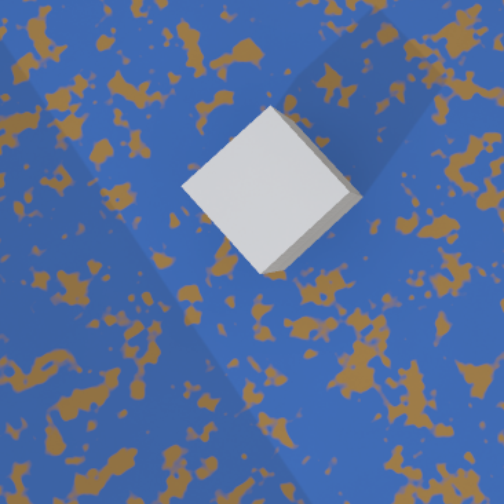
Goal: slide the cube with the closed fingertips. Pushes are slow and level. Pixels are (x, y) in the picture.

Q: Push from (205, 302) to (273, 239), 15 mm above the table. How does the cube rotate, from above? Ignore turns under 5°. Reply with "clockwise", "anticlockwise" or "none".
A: anticlockwise
